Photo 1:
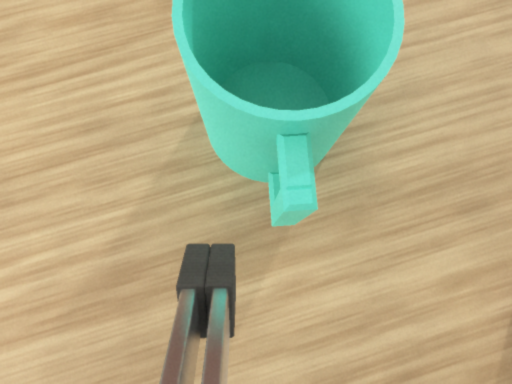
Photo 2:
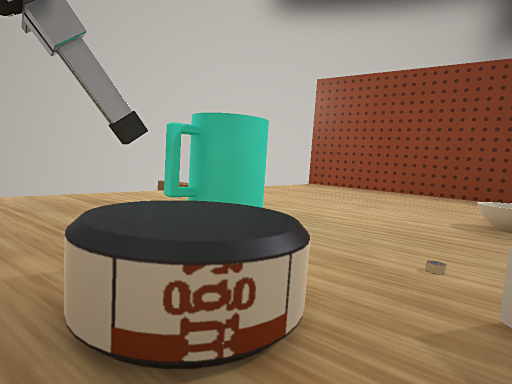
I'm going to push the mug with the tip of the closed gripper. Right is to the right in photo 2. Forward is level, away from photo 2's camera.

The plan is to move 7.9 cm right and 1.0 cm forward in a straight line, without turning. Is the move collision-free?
No
